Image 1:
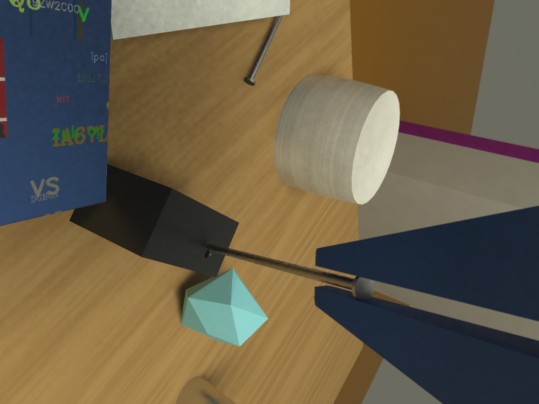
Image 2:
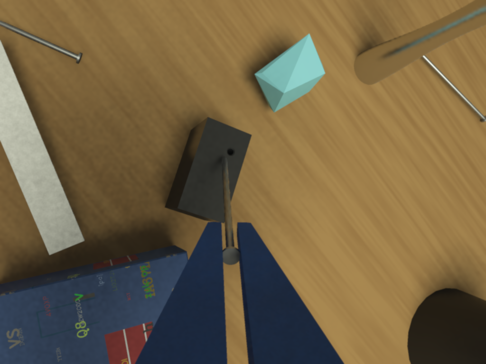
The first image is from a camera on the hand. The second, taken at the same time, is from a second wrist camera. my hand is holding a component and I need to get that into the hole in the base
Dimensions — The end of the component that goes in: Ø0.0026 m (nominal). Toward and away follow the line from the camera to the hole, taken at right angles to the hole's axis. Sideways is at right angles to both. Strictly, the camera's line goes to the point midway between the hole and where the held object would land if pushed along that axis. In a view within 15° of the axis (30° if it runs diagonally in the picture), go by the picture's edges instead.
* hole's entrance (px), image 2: (230,151)

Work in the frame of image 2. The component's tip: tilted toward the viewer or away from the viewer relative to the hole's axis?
away
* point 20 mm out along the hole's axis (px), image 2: (245,146)
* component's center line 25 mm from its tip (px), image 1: (239,254)
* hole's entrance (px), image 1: (208,254)
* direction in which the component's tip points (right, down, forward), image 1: [-0.53, -0.03, 0.85]
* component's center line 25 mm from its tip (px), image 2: (225,178)
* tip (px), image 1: (206,246)
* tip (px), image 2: (224,156)

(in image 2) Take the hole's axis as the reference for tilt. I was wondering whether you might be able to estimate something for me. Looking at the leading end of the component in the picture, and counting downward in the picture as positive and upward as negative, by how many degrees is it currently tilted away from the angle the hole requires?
-20°

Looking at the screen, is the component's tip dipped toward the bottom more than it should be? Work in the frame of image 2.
No
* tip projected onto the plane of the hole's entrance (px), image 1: (205,246)

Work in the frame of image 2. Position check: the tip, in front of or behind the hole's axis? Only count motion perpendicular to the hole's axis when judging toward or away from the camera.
in front

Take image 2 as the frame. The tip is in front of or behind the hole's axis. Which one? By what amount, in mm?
4.1 mm in front
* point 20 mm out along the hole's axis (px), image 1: (252,273)
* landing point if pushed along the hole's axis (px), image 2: (223,156)
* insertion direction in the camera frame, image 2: [-0.34, 0.05, 0.94]

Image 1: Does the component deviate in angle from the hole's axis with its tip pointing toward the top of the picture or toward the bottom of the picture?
down

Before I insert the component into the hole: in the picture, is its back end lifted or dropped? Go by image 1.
Lifted
